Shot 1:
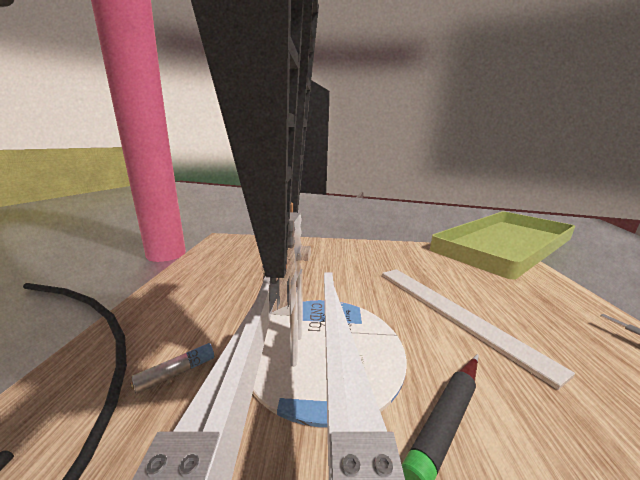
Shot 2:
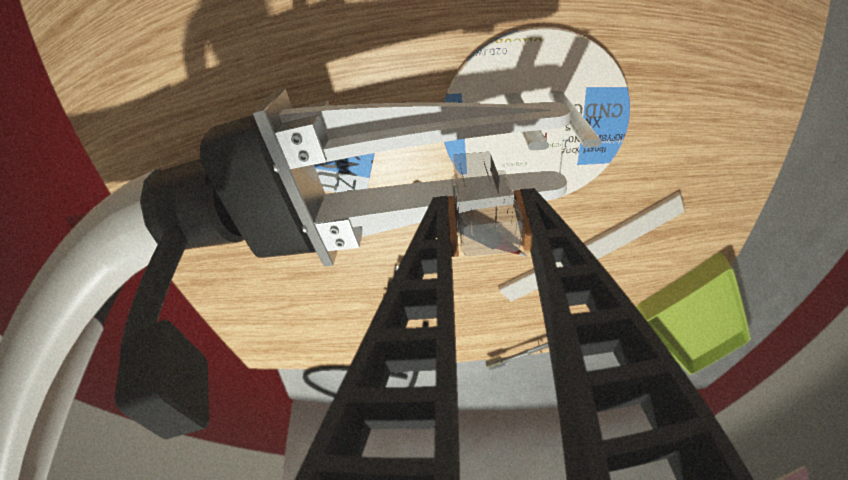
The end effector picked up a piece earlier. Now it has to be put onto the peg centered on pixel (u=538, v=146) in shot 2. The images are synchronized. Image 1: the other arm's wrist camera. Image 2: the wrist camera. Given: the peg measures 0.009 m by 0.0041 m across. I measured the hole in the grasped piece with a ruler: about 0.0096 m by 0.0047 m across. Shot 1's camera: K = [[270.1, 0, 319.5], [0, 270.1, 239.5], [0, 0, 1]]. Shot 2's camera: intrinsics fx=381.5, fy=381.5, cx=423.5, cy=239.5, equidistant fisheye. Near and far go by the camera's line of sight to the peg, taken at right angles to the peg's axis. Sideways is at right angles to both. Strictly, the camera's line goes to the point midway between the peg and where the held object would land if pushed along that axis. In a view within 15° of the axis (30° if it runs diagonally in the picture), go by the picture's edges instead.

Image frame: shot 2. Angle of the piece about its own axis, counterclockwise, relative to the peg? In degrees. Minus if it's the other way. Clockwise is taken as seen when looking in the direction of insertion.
-2
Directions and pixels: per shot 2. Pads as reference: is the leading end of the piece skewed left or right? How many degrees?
4 deg left
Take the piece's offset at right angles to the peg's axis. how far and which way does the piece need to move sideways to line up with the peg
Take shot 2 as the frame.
27.6 mm right
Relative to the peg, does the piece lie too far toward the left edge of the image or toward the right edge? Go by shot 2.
It lies too far toward the left edge.
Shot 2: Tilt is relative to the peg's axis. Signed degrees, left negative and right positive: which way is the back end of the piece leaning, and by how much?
+2°
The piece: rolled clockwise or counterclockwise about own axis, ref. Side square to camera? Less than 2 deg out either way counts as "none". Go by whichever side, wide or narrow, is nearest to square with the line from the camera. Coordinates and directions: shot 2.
Clockwise
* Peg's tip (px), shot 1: (293, 290)
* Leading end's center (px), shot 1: (283, 306)
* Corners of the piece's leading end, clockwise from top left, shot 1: (277, 297), (296, 299), (290, 316), (269, 314)
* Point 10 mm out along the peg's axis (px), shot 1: (293, 275)
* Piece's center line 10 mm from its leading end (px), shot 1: (283, 287)
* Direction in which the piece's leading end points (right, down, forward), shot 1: [-0.03, 0.95, 0.32]
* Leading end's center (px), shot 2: (471, 162)
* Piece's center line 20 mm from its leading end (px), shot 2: (480, 193)
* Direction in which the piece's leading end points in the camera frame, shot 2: [-0.05, -0.69, 0.72]
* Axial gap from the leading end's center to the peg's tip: 9.1 mm
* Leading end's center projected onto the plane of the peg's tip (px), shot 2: (469, 151)
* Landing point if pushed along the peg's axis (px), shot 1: (283, 322)
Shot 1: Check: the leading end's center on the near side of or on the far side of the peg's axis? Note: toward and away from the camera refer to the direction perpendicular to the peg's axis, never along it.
Near side
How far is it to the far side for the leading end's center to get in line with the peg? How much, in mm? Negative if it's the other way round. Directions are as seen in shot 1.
28.6
